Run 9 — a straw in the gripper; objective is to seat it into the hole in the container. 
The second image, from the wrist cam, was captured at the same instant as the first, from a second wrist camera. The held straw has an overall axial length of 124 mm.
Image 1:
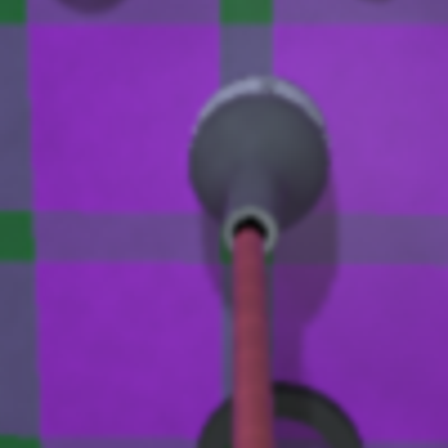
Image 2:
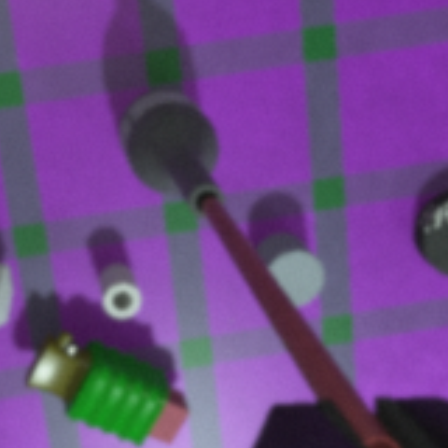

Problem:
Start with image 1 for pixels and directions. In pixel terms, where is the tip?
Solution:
(248, 245)
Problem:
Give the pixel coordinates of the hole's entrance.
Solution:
(250, 233)
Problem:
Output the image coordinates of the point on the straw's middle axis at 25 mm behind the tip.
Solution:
(250, 303)
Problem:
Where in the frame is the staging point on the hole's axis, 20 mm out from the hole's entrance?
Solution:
(246, 266)
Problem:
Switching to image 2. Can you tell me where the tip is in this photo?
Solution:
(212, 207)
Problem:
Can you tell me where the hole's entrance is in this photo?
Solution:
(207, 201)
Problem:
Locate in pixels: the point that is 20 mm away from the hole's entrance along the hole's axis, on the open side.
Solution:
(224, 228)
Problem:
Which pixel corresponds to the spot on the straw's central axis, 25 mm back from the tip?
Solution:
(229, 233)
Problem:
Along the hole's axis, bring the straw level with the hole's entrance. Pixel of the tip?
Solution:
(207, 200)
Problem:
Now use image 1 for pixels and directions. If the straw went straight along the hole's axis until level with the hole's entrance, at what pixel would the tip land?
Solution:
(249, 236)
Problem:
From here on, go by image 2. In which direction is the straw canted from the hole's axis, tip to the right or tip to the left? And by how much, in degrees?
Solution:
Right, 3 degrees
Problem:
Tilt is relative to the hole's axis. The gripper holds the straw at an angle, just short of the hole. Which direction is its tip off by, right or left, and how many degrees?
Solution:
Right, 3 degrees
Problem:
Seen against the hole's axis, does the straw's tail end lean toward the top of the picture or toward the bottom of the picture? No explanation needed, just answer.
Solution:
Up
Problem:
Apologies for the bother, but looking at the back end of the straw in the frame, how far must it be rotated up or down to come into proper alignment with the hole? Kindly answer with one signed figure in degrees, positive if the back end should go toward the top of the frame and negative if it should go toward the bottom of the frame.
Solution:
-5°
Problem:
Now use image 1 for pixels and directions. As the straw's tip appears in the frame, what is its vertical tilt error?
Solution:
Tip tilted up
